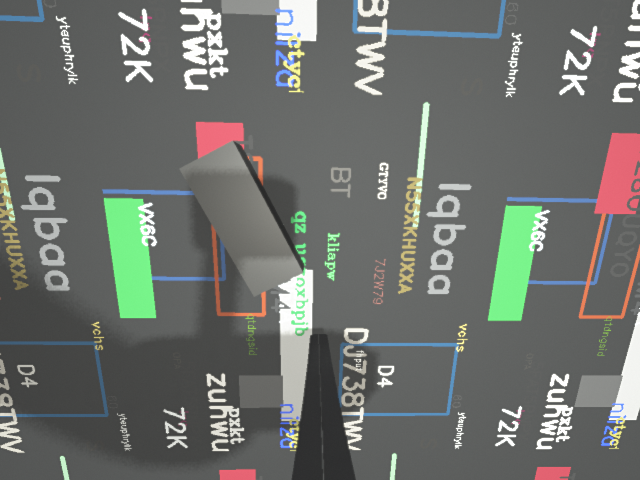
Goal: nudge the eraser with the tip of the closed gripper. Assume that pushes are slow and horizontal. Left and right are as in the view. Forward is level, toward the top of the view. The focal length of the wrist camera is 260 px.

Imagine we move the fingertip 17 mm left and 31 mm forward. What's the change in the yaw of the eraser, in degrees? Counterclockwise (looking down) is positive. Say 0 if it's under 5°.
0
